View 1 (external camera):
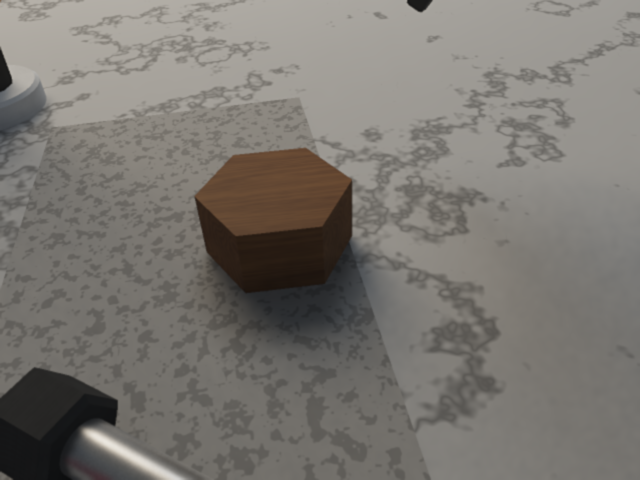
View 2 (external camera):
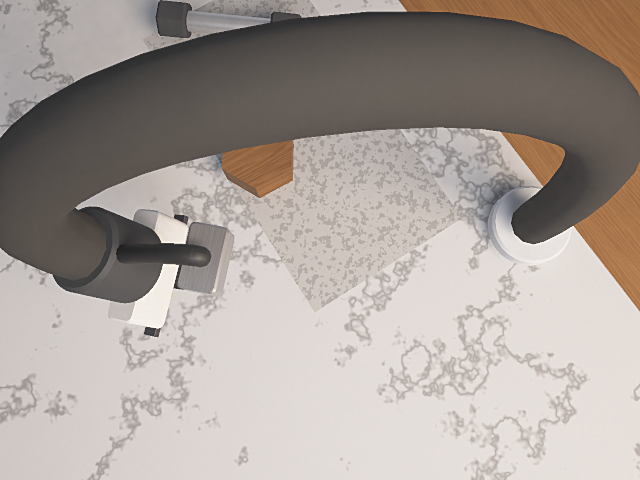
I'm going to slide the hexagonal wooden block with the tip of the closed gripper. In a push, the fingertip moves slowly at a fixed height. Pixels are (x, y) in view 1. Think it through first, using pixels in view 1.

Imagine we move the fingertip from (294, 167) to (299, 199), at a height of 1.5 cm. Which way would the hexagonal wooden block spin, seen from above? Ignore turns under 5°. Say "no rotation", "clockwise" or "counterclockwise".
Center of mass: (277, 216)
Looking along the push, its line passes 1.5 cm left of the center of mass.
Pushing on the left turns it clockwise.
Answer: clockwise
